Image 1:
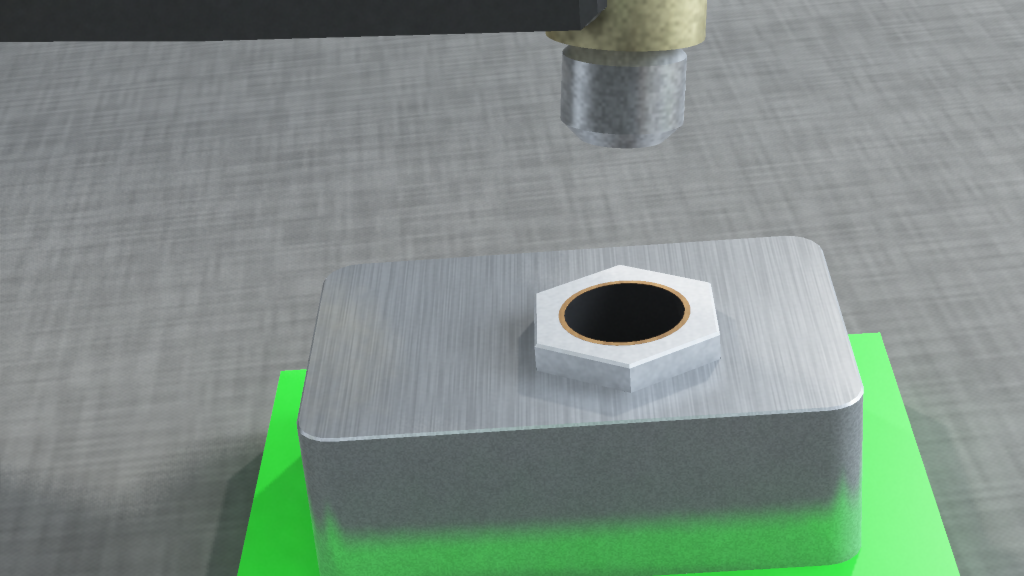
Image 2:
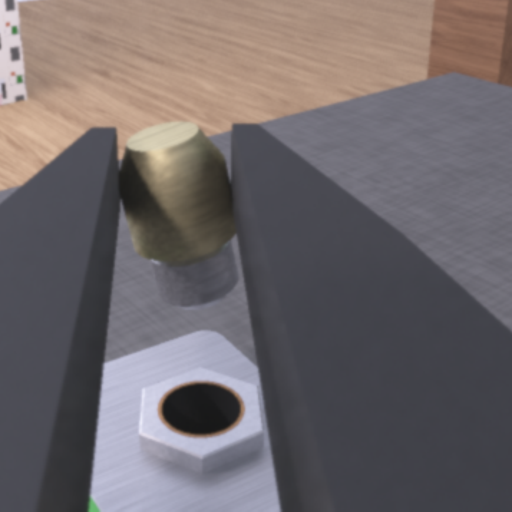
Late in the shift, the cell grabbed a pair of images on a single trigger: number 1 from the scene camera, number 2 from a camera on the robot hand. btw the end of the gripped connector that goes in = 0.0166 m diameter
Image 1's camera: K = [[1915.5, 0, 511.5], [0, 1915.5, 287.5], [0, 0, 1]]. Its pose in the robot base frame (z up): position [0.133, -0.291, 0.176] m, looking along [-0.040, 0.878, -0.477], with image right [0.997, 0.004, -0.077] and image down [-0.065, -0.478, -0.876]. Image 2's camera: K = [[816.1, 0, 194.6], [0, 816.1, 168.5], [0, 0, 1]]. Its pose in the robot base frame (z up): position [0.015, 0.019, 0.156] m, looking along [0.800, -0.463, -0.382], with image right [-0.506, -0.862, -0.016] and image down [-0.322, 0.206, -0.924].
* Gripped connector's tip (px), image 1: [621, 137]
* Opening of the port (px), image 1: [624, 312]
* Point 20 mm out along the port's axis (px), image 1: [617, 185]
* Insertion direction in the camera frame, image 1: [0.08, 0.88, 0.48]
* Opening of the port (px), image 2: [201, 408]
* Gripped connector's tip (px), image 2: [201, 293]
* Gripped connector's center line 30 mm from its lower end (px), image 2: [168, 159]
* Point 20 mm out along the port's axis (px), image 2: [199, 328]
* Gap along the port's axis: 27.6 mm
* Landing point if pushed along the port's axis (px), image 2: [202, 404]
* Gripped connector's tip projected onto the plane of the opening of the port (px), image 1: [630, 314]

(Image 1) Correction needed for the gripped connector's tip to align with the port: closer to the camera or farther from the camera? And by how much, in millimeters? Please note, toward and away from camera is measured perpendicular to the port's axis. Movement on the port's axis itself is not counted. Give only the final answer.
Farther, 0.9 mm

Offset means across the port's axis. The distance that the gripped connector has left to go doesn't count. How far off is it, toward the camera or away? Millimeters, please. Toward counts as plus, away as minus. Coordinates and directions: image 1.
+0.9 mm

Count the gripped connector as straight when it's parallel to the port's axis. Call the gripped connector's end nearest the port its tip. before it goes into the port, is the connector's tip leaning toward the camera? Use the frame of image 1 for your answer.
yes

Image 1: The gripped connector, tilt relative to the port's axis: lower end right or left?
Left

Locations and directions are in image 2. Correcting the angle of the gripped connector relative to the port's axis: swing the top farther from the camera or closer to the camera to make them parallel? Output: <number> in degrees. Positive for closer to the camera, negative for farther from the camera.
0
